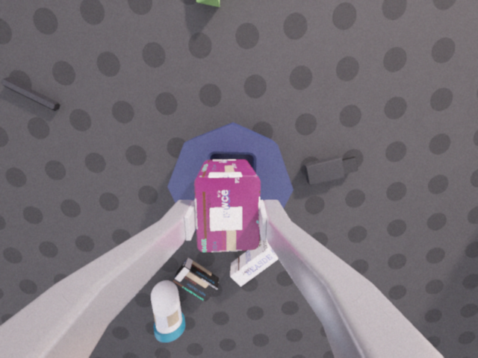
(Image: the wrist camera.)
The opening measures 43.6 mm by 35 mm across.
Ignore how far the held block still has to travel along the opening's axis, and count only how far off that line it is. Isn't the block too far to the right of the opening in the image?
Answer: No
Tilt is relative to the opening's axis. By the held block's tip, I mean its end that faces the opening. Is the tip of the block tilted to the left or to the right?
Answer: The tip is tilted to the left.
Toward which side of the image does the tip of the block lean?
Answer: Left
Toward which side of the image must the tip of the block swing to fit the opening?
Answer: Right
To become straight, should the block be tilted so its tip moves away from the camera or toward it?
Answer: It should be tilted so its tip moves toward the camera.
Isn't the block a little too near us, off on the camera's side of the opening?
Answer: No
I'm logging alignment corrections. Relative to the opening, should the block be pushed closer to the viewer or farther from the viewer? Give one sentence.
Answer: It should be pushed closer to the viewer.
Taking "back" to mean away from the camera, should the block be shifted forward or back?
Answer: forward
